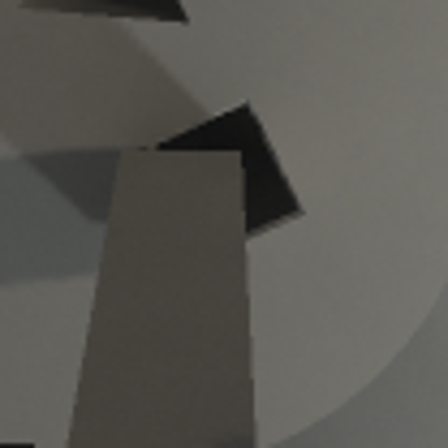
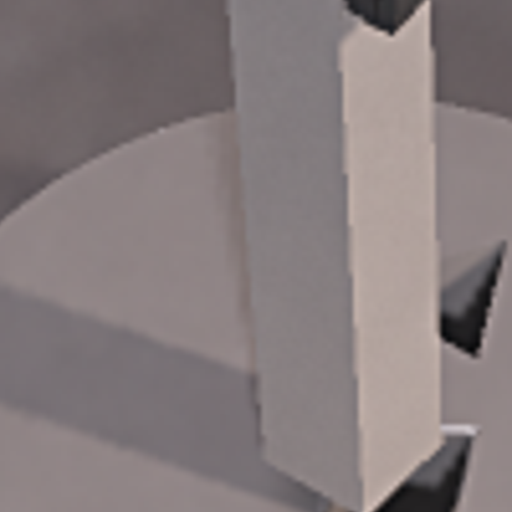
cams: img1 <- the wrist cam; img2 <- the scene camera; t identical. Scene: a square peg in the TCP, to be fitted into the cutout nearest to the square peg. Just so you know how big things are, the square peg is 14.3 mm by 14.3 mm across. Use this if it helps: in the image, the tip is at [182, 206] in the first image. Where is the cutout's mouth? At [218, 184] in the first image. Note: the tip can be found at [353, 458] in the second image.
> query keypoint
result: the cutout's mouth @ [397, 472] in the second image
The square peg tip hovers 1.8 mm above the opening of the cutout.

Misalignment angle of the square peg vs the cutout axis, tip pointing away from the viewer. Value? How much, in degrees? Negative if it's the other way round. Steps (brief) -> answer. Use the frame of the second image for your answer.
If it were straight, the square peg would be seen about 44° from end-on
It's seen about 43° from end-on
Its tail end leans 44 - 43 = 1° toward the viewer, so its tip points away from the viewer
Answer: 1

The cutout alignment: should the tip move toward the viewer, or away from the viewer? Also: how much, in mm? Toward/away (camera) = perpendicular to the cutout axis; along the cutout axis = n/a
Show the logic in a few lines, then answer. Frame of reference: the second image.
The second image: tip at [353, 458], cutout at [397, 472]
The first image: tip at [182, 206], cutout at [218, 184]
Let g be the gap along the axis, d the offset away from the second image's camera, and s the offset to the right in the second image
s ≈ -4.7 mm
In the second image it looks 2.2 mm out along the axis: 0.69 g + 0.72 d + 0.01 s = 2.2
In the first image it looks 3.6 mm out along the axis: 0.36 g - 0.51 d - 0.78 s = 3.6
Solving: g = 1.8 mm, d = 1.4 mm
Answer: 1.4 mm toward

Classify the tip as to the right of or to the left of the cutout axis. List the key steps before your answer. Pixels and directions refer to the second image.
Tip at [353, 458], cutout at [397, 472]
Gap along the axis ≈ 1.8 mm
Pushed straight in, it lands at [355, 469]
Its miss has a component of 40.9 px to the left
Scale that way ≈ 8.77 px/mm
Offset = 40.9 / 8.77 = 4.7 mm
Answer: Left

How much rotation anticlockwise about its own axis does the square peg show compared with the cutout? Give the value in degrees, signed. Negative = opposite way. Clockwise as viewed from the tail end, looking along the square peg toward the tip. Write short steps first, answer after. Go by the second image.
Across its tip, its midline runs from [311, 433] to [396, 483]
Matched to the cutout, that would run from [300, 450] to [406, 466]
So it's rolled about 26° clockwise
Answer: -26

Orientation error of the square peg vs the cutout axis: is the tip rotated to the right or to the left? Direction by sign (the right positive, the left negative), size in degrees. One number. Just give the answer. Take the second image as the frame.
-5

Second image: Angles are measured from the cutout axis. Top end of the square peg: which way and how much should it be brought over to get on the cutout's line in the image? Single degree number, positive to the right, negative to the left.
-5°
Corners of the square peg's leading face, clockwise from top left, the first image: [129, 156], [232, 157], [232, 254], [133, 254]
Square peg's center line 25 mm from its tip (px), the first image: [177, 285]
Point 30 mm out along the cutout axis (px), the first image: [196, 288]
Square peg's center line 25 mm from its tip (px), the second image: [345, 300]
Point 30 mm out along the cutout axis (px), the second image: [365, 279]
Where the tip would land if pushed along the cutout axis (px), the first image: [183, 201]

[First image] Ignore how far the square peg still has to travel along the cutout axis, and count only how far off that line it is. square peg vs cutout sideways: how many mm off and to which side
3.6 mm, left
